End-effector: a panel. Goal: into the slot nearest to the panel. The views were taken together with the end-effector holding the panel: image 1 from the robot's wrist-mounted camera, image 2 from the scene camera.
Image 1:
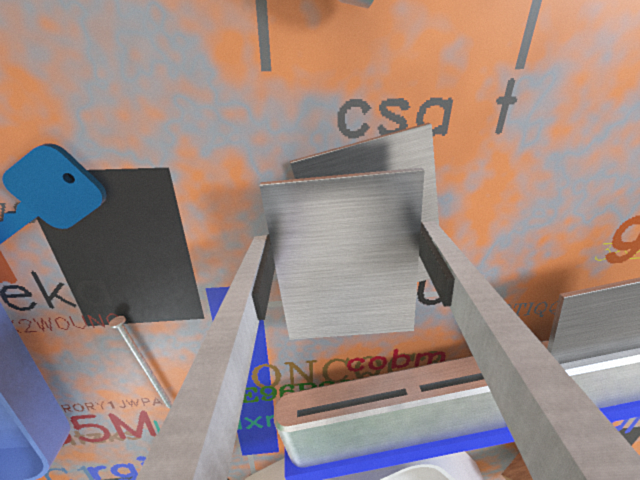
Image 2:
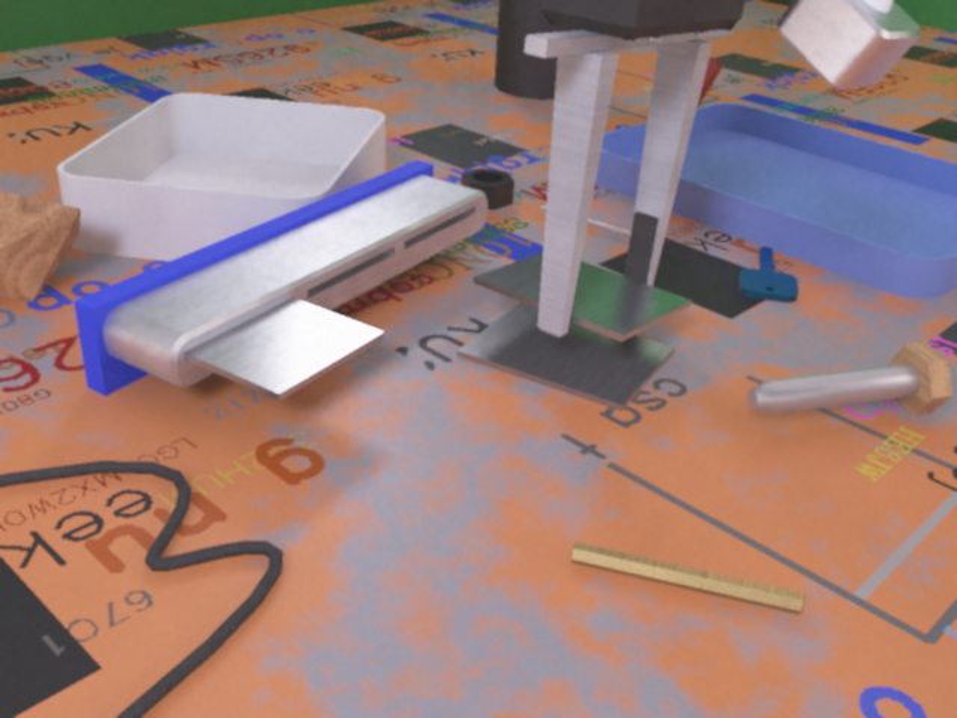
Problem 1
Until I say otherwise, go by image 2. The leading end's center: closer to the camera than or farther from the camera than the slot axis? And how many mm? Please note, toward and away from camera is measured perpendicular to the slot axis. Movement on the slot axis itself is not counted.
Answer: 3.8 mm closer

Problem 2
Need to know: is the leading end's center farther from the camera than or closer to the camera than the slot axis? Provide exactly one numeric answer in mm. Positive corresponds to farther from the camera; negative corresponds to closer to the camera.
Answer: -3.8

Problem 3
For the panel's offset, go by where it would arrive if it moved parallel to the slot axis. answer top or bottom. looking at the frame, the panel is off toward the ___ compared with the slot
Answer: bottom

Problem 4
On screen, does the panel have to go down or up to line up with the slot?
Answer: Up

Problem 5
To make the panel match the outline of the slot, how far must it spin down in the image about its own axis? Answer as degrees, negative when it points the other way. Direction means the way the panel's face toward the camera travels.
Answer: 5

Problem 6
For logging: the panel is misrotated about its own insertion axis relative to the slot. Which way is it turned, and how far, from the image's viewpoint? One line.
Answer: clockwise 5 degrees

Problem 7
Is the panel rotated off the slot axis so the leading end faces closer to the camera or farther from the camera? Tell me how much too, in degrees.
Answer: 5 degrees farther

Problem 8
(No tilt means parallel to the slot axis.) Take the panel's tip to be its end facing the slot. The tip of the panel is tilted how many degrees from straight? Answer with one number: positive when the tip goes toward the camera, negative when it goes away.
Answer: -5°

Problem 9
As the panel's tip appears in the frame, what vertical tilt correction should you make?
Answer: Tip tilted down

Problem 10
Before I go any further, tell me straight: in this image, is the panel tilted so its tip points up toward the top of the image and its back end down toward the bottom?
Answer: Yes
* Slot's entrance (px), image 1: [351, 402]
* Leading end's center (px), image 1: [351, 333]
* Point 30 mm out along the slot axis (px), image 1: [342, 362]
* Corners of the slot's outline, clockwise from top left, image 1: [296, 410], [405, 388], [407, 394], [297, 417]
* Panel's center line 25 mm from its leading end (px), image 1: [348, 288]
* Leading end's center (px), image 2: [512, 265]
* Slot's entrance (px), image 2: [441, 226]
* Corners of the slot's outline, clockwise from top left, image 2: [404, 241], [475, 205], [475, 213], [404, 249]
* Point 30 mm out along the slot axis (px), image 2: [497, 243]
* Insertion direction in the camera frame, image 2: [-0.83, -0.31, 0.46]
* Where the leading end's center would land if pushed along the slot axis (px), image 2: [432, 240]
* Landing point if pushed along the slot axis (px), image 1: [362, 392]

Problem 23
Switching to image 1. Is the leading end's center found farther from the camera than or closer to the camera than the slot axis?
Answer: Farther

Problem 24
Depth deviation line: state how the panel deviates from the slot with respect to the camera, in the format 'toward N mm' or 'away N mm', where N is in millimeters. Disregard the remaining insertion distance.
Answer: away 4.4 mm
